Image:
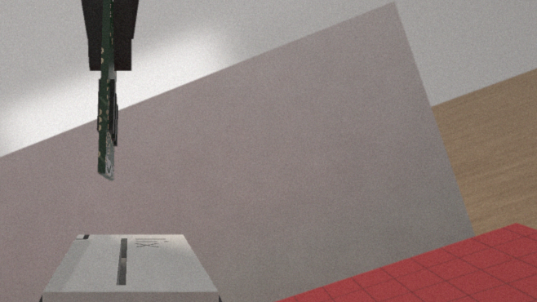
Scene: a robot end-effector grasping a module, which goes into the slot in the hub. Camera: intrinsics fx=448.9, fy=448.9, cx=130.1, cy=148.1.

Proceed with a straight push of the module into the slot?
Not yet. Swing the module's back end 6 deg closer to the camera, pivoting on its leading end. Shift the module 4.0 mm right and 2.8 mm closer to the camera. Then guide it straight in.
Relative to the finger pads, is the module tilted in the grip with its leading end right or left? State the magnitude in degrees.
1 deg left
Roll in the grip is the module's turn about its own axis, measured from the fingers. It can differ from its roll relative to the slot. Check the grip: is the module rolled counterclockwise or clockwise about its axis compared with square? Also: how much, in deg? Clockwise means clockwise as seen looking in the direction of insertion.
0 deg
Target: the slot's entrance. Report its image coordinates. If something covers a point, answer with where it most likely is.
[123, 256]
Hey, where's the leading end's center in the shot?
[107, 177]
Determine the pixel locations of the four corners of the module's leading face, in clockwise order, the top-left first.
[97, 173], [105, 173], [113, 180], [108, 180]
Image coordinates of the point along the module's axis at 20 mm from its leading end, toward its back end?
[109, 100]
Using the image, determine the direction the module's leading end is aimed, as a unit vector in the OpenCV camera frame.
[-0.03, 0.99, -0.10]
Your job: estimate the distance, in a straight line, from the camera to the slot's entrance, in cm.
11.5 cm
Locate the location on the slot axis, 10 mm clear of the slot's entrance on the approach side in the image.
[123, 216]
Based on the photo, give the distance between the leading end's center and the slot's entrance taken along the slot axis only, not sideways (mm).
19.5
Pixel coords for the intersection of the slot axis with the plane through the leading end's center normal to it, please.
[123, 178]
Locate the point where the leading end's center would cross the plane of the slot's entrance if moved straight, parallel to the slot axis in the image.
[107, 254]
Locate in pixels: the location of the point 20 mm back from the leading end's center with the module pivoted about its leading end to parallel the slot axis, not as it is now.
[107, 99]
